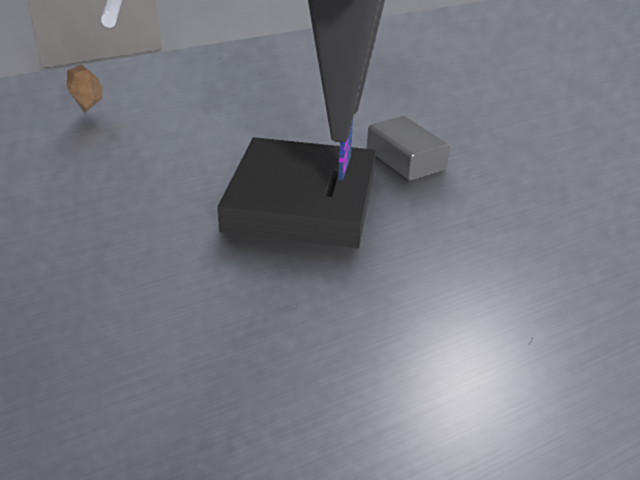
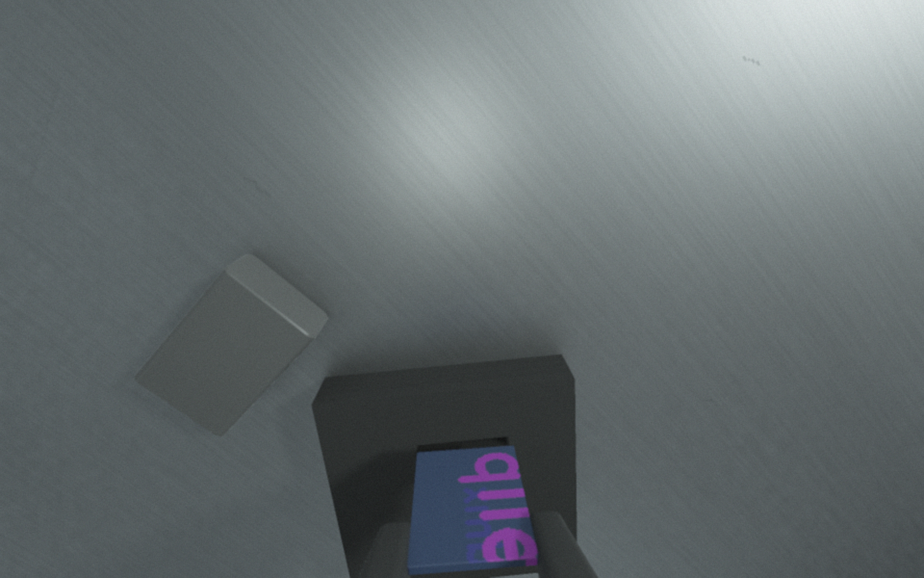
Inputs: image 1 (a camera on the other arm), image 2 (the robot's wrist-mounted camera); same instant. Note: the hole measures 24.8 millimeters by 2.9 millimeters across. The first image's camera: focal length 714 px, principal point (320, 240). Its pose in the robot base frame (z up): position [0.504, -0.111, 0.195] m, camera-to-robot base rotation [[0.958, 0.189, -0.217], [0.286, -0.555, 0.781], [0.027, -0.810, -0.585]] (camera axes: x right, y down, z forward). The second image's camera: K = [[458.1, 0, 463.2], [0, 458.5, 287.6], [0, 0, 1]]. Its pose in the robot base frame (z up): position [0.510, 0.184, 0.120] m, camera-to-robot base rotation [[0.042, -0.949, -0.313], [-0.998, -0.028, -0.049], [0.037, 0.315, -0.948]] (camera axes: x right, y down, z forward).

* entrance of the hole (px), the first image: (332, 182)
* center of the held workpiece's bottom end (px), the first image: (344, 167)
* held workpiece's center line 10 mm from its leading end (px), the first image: (345, 149)
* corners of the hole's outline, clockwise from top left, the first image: (333, 169), (338, 170), (331, 196), (325, 195)
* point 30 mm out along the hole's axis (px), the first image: (334, 127)
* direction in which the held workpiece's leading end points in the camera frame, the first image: [-0.03, 0.81, 0.59]
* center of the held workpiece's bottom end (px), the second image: (465, 452)
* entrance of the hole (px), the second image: (461, 446)
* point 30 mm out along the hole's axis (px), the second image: (466, 538)
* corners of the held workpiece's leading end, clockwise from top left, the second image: (417, 452), (513, 445), (513, 452), (418, 459)
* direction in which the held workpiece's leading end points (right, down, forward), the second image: [-0.04, -0.31, 0.95]
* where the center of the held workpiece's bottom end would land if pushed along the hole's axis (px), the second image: (464, 428)
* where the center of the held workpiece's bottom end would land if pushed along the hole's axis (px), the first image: (343, 185)
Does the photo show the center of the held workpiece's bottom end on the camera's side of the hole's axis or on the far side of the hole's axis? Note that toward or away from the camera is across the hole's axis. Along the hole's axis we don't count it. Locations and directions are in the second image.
camera's side
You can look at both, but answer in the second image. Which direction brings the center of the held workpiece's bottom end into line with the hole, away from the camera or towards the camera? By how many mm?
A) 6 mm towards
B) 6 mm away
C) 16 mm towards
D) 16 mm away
B
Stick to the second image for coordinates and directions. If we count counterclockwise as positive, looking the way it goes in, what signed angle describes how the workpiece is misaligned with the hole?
-2°
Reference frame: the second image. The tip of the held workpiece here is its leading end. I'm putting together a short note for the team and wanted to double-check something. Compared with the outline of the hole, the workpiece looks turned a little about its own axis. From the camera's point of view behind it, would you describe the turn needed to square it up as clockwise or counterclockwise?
Counterclockwise
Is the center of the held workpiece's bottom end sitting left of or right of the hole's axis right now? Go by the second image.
right
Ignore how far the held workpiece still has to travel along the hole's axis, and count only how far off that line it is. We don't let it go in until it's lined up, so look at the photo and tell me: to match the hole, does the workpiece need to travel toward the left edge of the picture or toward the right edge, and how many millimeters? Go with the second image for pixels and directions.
Toward the left edge, 1 mm
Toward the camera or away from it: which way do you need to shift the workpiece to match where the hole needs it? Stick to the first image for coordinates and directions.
Away
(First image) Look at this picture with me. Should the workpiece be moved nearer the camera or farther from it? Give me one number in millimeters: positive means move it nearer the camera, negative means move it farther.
-2 mm
